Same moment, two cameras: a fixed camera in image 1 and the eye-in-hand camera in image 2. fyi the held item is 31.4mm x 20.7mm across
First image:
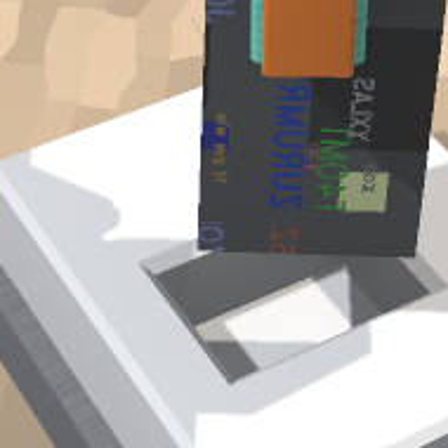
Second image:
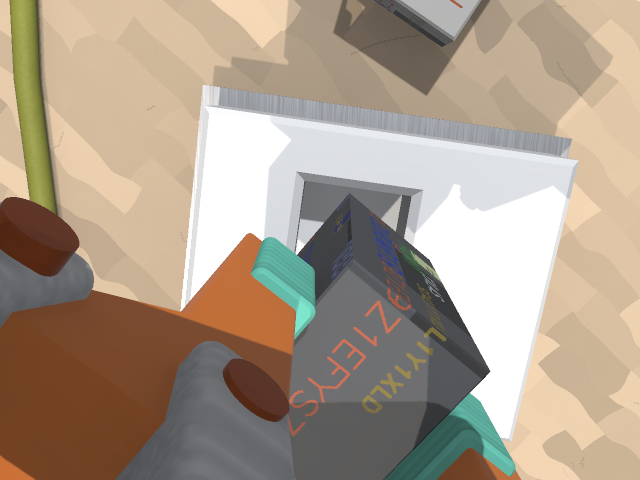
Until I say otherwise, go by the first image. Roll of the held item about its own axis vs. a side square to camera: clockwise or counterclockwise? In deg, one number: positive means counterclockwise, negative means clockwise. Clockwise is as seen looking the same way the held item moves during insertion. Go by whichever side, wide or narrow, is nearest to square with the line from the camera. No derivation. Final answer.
4
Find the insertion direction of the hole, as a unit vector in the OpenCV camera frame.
[-0.04, 0.84, 0.55]
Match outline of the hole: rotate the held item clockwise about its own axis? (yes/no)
No
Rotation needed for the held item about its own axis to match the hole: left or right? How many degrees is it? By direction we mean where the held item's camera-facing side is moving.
31° right
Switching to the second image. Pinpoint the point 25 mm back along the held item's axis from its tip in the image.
[336, 328]
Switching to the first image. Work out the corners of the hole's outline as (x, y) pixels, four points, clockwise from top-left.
[155, 265], [345, 187], [431, 283], [235, 371]
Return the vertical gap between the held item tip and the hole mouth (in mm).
16
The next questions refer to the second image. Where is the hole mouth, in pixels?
[346, 265]
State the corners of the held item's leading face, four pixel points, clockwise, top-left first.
[349, 192], [429, 259], [327, 371], [249, 309]
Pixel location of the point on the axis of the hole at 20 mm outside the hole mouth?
[349, 291]
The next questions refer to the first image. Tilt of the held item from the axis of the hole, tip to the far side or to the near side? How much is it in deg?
1° to the far side
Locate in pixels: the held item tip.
[305, 204]
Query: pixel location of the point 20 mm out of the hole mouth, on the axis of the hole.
[298, 177]
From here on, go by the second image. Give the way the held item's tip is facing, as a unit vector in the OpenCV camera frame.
[0.05, -0.22, 0.97]
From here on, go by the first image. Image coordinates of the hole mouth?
[293, 274]
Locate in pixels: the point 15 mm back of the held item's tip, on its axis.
[311, 129]
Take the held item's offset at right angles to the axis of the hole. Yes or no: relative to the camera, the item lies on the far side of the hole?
No
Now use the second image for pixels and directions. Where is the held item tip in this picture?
[338, 285]
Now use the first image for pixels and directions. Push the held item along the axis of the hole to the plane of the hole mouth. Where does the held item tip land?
[300, 283]
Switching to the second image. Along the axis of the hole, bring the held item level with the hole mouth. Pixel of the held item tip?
[337, 264]
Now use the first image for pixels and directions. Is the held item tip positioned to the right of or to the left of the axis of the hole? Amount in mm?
1 mm right
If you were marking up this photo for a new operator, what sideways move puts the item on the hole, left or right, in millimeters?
Left, 1 mm
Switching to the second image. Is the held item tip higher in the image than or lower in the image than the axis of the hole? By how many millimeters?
0 mm
